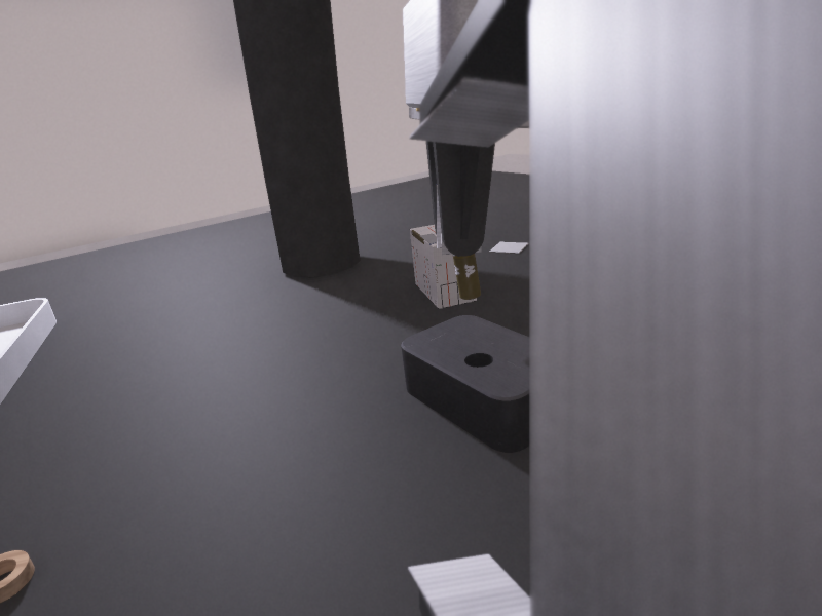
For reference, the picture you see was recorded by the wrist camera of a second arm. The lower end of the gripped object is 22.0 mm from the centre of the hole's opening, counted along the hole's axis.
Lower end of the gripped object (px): (470, 295)
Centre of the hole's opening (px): (478, 360)
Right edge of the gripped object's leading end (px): (480, 294)
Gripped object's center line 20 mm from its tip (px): (464, 257)
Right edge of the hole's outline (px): (493, 359)
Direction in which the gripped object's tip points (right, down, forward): [0.19, 0.91, 0.37]
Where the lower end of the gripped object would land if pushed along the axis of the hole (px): (473, 335)
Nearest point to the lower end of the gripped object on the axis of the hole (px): (476, 316)

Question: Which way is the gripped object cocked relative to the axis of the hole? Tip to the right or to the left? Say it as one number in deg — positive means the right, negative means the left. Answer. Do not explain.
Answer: 5.0

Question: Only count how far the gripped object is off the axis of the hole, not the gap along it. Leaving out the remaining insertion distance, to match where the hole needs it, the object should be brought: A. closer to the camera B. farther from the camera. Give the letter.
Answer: A

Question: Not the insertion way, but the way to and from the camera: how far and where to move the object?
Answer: 25 mm closer to the camera
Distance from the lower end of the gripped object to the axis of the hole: 25 mm
